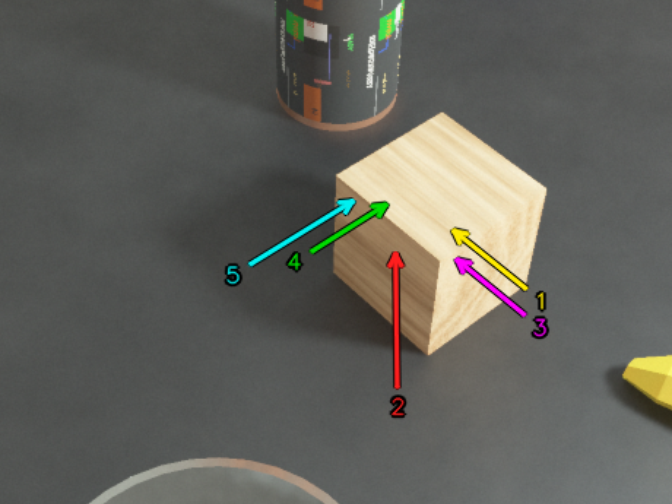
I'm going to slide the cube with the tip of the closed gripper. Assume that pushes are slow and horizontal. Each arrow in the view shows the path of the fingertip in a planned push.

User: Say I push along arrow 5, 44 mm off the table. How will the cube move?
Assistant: It slides, and turns clockwise by about 15° (seen from above).
